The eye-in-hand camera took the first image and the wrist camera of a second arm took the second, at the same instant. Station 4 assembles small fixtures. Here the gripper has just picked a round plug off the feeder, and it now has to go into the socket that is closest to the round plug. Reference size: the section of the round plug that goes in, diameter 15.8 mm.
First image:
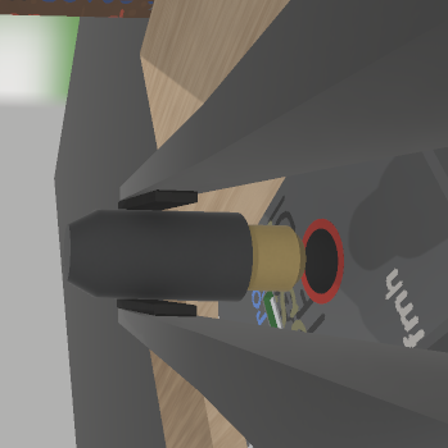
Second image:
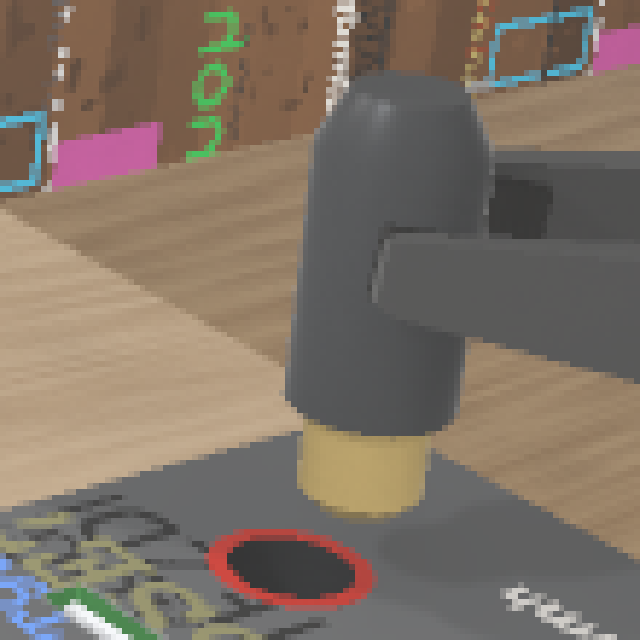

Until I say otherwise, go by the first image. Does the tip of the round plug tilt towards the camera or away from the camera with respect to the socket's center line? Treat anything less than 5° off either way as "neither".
neither
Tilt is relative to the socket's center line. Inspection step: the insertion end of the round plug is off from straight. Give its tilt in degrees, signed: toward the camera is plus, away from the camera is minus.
2°
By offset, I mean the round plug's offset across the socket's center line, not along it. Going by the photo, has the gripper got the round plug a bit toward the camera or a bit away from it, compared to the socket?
A bit toward the camera, 7.1 mm.
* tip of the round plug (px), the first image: x=295, y=258
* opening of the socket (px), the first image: x=320, y=261
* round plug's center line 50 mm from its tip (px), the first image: x=84, y=253
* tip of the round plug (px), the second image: x=357, y=501
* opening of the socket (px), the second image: x=291, y=567
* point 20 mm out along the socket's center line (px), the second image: x=313, y=424
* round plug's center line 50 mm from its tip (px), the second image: x=407, y=122
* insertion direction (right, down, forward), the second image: [-0.10, 0.91, 0.39]
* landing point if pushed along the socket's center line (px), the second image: x=345, y=569
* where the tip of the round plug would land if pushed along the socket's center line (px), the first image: x=335, y=260
